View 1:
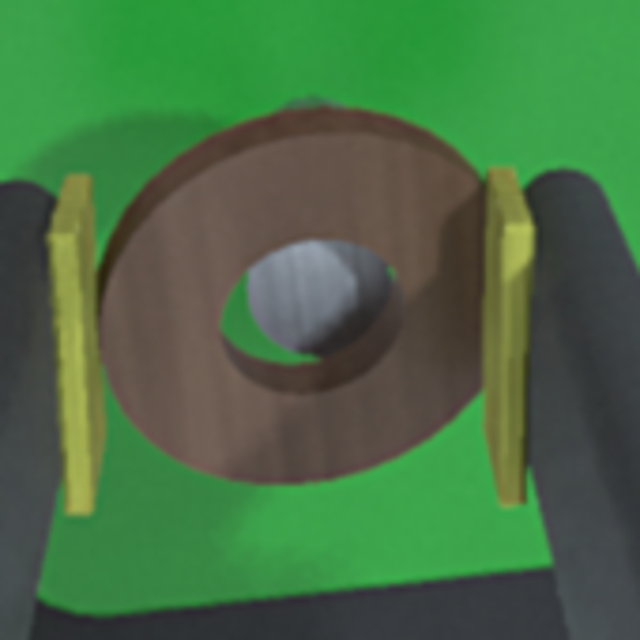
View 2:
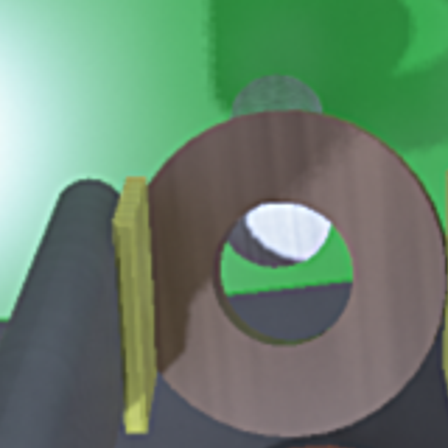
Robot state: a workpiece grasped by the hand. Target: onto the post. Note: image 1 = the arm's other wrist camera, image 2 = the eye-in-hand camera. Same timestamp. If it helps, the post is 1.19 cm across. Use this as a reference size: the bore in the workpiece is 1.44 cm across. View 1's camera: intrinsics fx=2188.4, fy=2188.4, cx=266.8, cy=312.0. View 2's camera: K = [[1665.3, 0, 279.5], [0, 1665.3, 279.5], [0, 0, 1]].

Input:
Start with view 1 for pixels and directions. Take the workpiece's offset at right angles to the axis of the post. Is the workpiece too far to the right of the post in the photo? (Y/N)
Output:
N

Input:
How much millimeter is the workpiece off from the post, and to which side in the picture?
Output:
1 mm to the left

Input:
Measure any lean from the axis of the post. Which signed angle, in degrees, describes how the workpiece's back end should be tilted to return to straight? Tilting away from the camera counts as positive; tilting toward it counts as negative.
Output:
-14.9°

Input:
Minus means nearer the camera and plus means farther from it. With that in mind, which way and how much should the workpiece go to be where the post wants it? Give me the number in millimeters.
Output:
+3 mm

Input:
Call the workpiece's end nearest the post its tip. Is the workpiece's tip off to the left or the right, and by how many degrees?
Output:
The left, 10.0°

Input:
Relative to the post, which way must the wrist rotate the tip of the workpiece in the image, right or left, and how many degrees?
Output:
Right, 10.0 degrees
